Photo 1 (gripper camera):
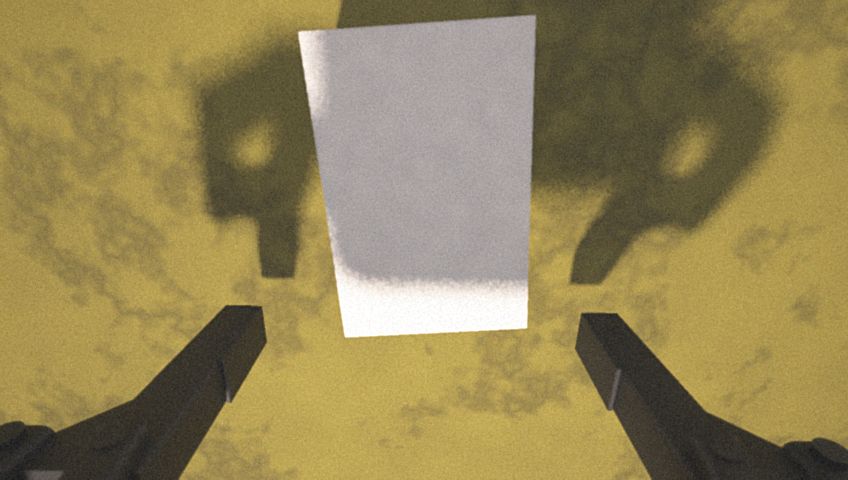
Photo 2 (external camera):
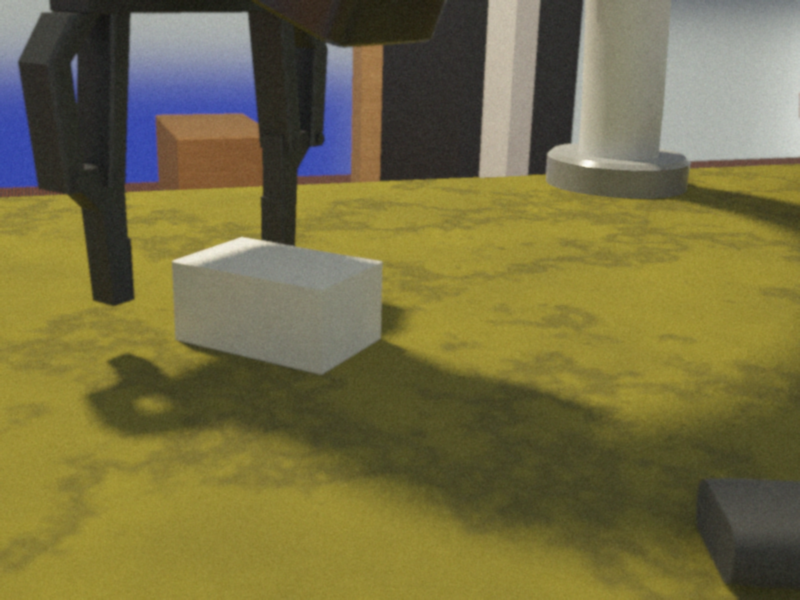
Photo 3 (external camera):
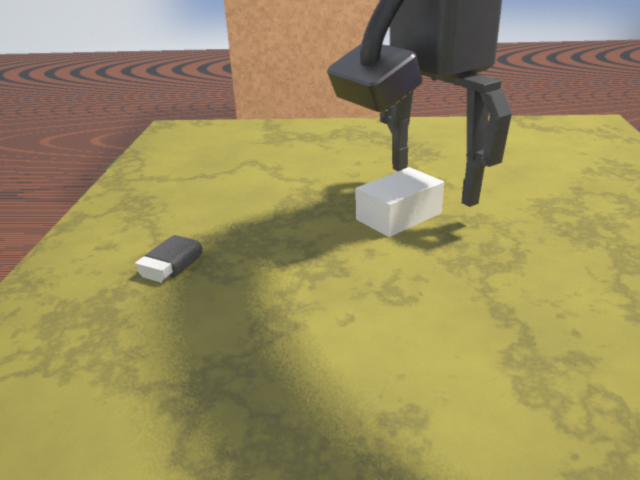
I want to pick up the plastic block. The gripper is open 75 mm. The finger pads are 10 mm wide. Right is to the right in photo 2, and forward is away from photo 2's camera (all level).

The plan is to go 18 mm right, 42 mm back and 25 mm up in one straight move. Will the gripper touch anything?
No.
